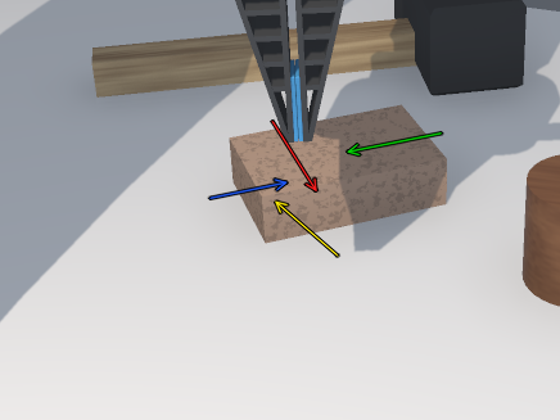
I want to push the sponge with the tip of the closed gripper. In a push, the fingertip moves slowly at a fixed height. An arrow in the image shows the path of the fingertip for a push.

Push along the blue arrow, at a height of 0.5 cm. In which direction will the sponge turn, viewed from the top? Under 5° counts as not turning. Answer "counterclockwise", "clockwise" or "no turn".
clockwise
